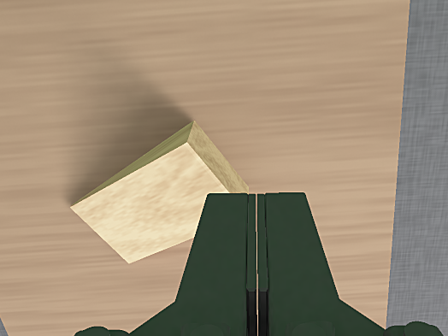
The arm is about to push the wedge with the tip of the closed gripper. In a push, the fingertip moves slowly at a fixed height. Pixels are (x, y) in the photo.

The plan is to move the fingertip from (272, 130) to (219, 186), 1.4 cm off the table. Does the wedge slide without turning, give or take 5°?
No.
